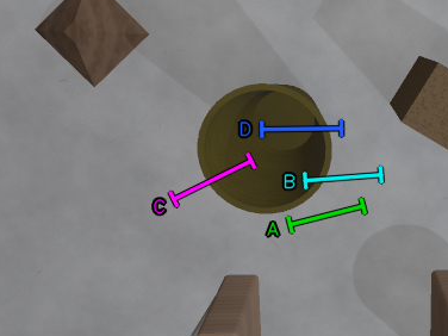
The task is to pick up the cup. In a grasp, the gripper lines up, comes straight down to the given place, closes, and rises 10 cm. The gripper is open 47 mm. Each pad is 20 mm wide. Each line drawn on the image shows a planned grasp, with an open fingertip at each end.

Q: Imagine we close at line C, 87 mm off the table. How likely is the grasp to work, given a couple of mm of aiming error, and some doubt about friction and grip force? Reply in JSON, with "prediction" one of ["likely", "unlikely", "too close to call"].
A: {"prediction": "unlikely"}
